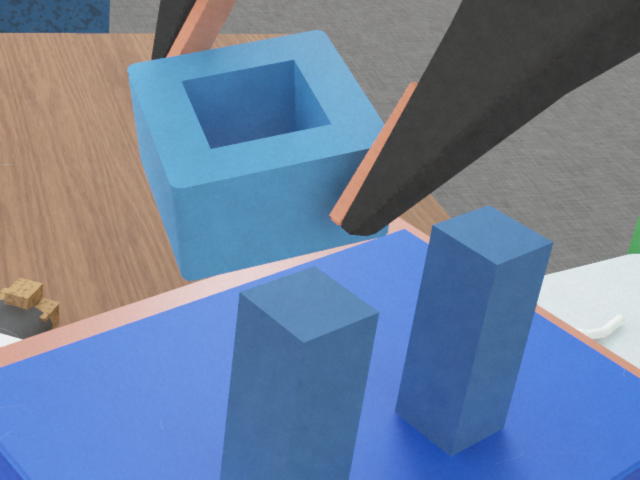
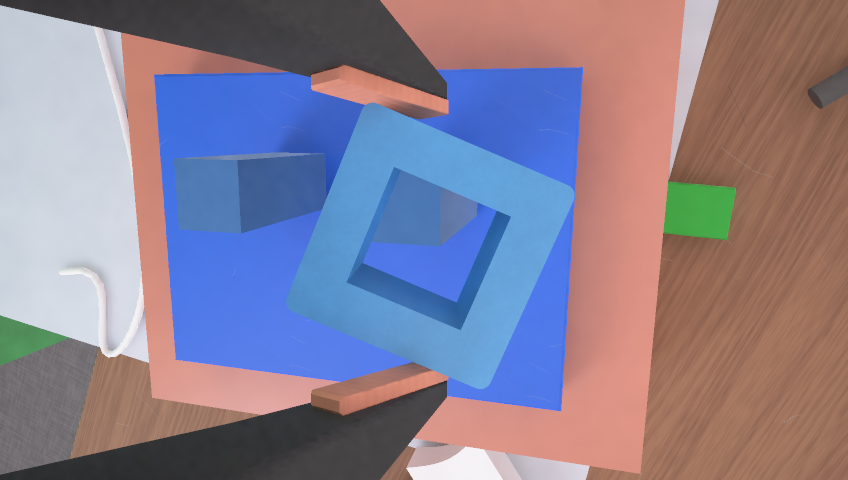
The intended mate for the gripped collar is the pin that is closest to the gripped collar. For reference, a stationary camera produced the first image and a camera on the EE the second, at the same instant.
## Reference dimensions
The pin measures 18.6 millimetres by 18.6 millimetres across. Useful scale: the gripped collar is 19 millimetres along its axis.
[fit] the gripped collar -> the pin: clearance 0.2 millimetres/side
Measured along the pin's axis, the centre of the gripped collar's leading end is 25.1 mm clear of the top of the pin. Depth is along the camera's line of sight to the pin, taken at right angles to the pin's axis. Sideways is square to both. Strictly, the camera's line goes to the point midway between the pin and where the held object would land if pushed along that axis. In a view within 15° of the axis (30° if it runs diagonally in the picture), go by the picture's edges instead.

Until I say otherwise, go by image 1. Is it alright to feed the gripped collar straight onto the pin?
No. Tilt the gripped collar's back end 7° right and 12° to the far side, pivoting on its leading end. Turn it 22° counterclockwise, as seen from its back end. Move the gripped collar 11.1 mm right and 7.4 mm to the far side. Then push it straight on.

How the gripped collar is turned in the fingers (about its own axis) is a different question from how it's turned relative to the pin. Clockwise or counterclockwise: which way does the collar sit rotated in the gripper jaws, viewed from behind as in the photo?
Clockwise

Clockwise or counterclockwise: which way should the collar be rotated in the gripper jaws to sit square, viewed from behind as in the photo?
Counterclockwise
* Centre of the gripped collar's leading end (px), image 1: (259, 194)
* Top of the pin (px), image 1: (309, 302)
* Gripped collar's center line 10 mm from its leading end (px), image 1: (257, 146)
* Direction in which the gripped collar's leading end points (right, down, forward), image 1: [0.01, 0.74, 0.67]
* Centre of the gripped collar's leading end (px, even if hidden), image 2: (429, 236)
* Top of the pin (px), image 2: (401, 204)
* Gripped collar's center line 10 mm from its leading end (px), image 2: (428, 242)
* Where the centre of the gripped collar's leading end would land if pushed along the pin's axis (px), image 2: (456, 217)
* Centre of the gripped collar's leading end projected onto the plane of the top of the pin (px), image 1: (246, 316)
